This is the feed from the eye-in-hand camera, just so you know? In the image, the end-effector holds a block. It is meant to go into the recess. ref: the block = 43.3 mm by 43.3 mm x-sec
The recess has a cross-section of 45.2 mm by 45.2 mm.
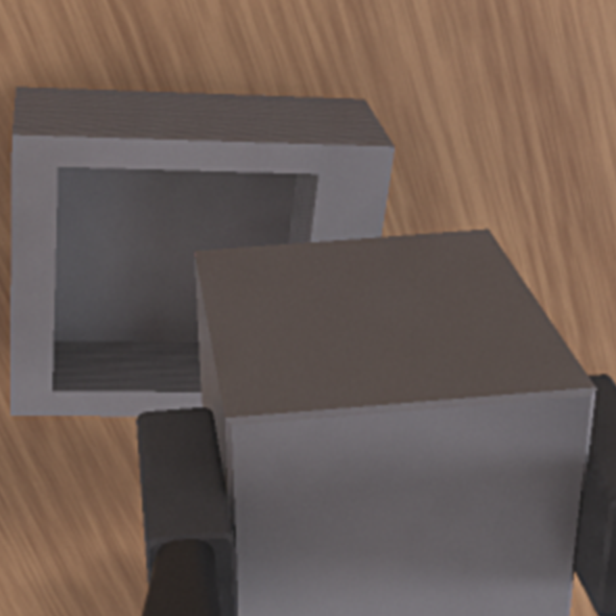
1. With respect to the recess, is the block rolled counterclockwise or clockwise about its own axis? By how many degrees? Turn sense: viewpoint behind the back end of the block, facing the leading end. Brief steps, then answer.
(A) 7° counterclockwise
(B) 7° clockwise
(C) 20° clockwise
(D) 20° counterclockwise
Across its leading end, its midline runs from (204, 375) to (474, 353)
Matched to the recess, that would run from (204, 361) to (473, 367)
So it's rolled about 7° counterclockwise
Final answer: A

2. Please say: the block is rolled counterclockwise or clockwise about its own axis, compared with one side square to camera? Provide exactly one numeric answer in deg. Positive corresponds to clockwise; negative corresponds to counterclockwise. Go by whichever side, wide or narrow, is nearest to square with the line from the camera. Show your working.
Across its leading end, its midline runs from (204, 375) to (474, 353)
Square to the camera, that would run from (212, 408) to (471, 319)
So it's rolled about 17° clockwise
Final answer: 17

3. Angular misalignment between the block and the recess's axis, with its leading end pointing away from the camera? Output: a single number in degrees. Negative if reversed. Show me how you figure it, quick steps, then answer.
If it were straight, the block would be seen about 34° from end-on
It's seen about 33° from end-on
Its back end leans 34 - 33 = 1° toward the camera, so its leading end points away from the camera
Final answer: 1

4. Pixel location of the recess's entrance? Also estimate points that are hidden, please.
(181, 286)

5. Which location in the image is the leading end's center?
(340, 364)

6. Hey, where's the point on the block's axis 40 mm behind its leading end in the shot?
(398, 529)

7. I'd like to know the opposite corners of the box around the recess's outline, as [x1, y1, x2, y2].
[52, 166, 319, 393]

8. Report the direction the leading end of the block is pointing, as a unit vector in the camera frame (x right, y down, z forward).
[-0.08, -0.45, 0.89]

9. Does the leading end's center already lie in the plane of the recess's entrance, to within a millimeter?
No

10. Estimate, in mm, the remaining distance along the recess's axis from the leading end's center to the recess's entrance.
36.6 mm

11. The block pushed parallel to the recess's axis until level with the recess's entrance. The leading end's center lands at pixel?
(299, 256)

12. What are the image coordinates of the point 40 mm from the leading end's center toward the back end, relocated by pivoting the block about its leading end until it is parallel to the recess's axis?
(403, 531)
